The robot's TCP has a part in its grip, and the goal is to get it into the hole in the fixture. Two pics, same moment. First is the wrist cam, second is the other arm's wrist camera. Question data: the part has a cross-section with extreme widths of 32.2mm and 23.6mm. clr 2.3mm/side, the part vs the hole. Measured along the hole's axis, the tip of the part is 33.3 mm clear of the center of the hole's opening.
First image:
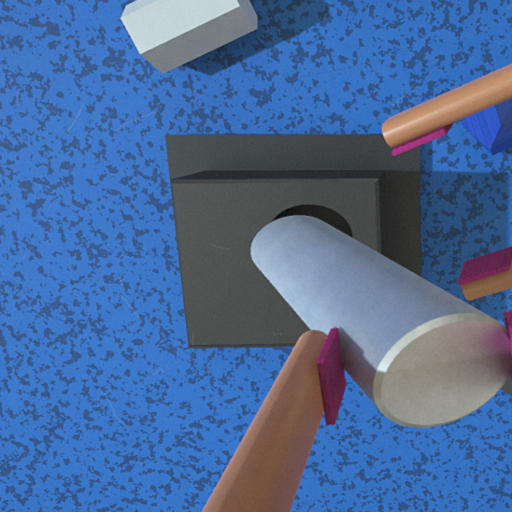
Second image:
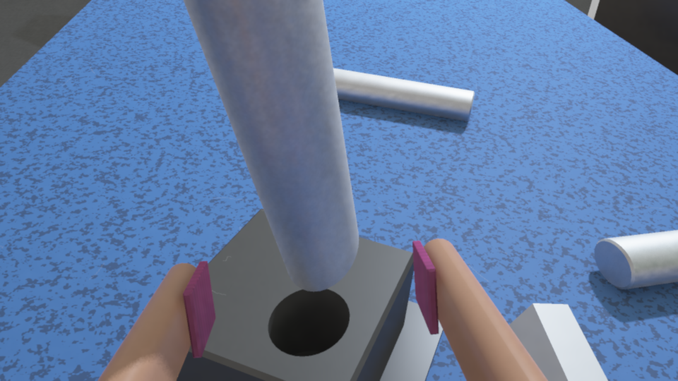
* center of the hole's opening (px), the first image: [310, 236]
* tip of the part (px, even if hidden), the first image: [293, 245]
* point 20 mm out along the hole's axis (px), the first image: [300, 246]
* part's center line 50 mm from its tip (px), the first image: [333, 278]
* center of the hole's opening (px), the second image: [309, 319]
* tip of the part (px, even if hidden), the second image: [322, 249]
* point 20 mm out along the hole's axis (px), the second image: [312, 277]
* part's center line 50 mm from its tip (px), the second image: [298, 157]
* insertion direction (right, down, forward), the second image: [-0.07, 0.85, 0.53]
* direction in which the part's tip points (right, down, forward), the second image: [0.11, 0.56, 0.82]
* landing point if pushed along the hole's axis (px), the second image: [317, 322]
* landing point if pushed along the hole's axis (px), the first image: [309, 229]

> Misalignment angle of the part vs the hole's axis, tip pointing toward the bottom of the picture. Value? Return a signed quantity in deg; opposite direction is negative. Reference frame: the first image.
-1

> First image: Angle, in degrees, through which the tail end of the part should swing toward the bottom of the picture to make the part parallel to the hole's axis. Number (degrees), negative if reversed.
-1

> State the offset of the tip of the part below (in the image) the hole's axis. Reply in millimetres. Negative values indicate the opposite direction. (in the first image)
-3.1

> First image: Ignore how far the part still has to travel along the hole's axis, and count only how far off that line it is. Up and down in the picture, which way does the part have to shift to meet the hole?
Down

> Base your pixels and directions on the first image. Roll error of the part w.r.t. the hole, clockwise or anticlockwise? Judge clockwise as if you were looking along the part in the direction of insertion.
anticlockwise

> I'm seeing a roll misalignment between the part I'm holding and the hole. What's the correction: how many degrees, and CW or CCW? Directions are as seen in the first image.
5° CW

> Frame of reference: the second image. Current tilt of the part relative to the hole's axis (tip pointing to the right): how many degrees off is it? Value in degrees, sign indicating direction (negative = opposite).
10

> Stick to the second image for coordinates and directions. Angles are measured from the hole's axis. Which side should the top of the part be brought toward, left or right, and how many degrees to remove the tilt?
Right, 10°

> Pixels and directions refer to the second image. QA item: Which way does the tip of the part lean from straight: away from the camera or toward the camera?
The tip leans 24° away from the camera.

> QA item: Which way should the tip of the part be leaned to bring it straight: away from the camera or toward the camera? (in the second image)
The tip should be leaned 24° toward the camera.
